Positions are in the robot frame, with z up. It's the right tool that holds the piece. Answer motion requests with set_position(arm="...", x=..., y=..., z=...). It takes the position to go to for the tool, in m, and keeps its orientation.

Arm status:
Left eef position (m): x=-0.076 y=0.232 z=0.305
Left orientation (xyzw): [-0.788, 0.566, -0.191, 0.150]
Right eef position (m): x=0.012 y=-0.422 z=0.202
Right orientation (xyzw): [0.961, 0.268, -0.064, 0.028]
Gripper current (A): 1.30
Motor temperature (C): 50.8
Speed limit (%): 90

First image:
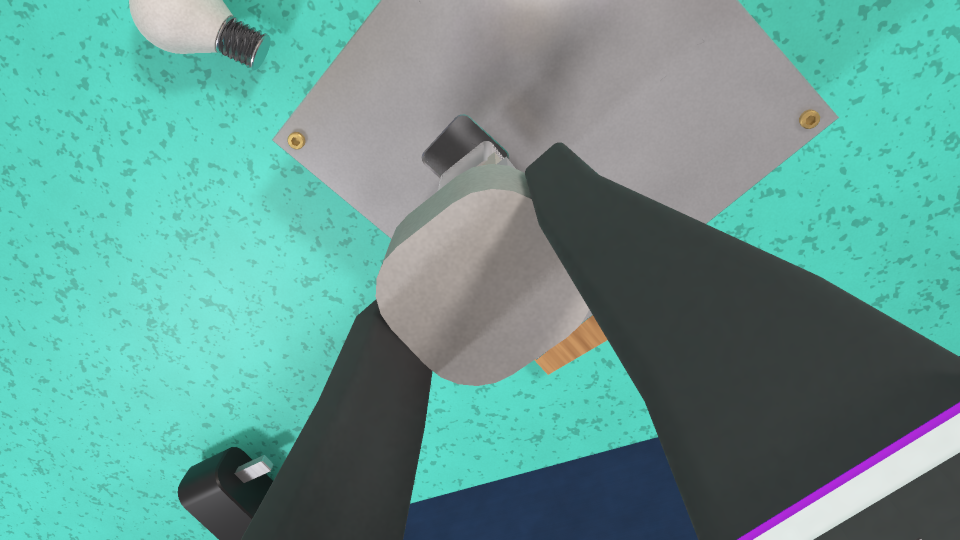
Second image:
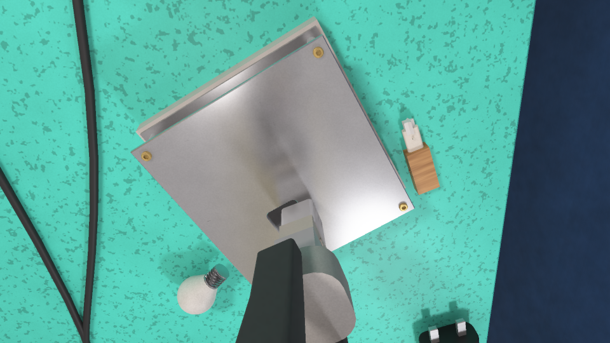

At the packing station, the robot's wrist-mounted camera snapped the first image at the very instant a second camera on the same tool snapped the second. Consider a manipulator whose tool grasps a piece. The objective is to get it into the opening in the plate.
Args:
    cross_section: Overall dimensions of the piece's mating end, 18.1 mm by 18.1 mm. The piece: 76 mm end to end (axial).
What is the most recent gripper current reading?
1.30 A

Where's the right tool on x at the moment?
0.012
